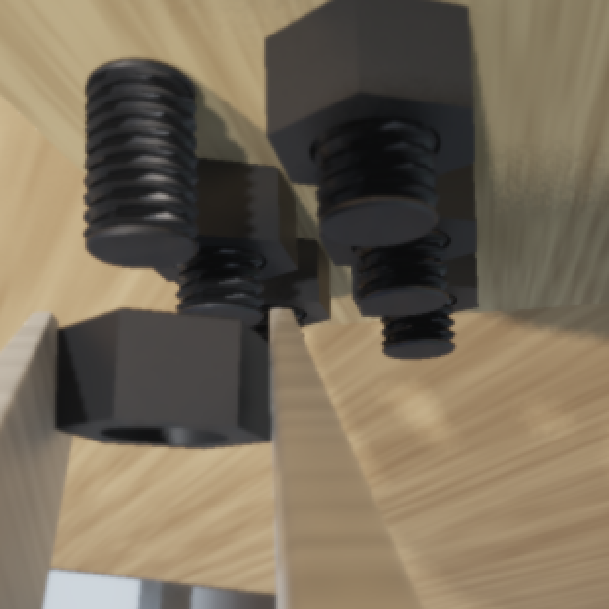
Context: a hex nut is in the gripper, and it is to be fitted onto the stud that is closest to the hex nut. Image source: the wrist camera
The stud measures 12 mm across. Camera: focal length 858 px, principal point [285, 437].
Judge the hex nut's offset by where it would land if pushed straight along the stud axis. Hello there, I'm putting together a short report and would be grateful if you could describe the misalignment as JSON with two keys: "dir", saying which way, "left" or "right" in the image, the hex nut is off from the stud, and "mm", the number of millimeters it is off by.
{"dir": "right", "mm": 3}
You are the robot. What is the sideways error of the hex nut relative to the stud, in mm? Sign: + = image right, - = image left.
+3 mm
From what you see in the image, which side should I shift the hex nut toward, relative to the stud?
The left
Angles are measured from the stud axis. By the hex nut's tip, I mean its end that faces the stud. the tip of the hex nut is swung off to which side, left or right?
right
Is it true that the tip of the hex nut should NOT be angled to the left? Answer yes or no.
no
